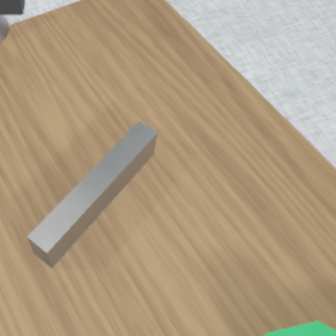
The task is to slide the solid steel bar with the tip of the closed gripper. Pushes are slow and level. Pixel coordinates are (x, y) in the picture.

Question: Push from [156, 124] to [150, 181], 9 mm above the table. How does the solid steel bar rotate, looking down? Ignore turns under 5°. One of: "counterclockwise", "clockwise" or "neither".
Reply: clockwise
